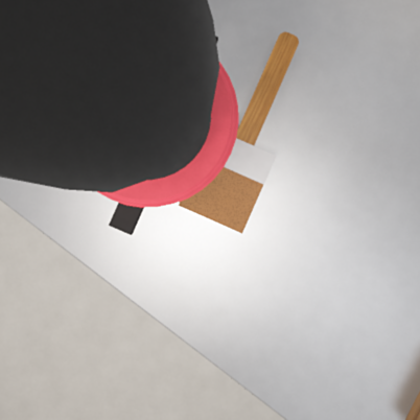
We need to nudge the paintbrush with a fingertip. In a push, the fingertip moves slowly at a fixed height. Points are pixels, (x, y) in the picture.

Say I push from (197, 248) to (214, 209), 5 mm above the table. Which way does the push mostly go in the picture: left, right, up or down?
up

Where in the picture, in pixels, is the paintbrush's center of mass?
(240, 148)

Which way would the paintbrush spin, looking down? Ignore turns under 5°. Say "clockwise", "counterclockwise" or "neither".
neither
